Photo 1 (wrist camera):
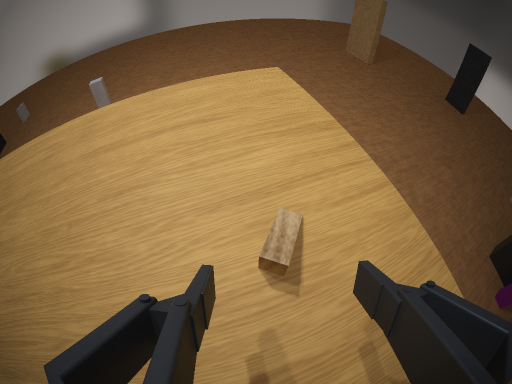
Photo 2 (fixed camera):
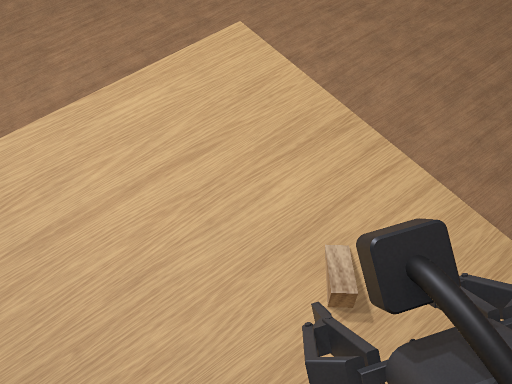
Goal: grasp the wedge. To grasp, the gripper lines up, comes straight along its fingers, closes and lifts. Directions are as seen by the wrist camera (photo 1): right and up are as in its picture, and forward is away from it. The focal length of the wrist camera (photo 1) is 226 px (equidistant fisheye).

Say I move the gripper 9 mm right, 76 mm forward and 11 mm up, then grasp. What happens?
It's held firmly, and lifts cleanly.

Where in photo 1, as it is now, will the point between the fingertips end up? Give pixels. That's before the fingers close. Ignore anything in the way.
[286, 235]

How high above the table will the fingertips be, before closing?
11 mm
